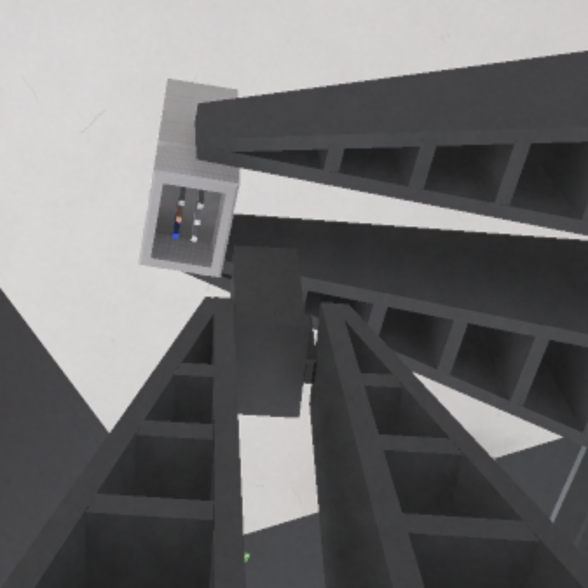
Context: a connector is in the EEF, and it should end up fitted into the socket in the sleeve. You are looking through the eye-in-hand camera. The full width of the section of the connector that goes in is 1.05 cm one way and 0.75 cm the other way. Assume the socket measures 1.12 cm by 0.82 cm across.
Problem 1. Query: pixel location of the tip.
(262, 283)

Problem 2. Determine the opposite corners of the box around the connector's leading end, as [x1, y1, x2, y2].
[228, 244, 297, 321]

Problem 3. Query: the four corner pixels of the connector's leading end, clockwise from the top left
(233, 244), (297, 247), (289, 321), (228, 318)

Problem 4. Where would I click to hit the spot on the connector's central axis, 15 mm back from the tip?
(265, 354)

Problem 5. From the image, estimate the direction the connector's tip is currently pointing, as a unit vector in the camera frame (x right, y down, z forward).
[0.08, -0.48, 0.87]

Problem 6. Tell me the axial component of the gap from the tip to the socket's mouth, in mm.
11.7 mm

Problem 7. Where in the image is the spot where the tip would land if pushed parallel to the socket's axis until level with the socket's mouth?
(259, 238)

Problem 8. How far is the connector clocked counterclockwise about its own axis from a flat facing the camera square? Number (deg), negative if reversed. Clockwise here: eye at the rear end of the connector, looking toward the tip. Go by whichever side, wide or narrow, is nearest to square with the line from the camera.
-7

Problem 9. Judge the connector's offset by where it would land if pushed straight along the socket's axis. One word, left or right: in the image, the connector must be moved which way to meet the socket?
left

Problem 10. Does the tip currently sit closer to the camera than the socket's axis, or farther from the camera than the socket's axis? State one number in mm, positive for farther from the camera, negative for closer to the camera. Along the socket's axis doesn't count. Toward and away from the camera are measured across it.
1.6

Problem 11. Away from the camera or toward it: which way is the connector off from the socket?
away

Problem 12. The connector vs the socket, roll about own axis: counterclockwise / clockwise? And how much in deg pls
Counterclockwise, 7°

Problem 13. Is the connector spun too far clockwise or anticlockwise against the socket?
anticlockwise

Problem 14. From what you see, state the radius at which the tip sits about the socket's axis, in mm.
9.6 mm
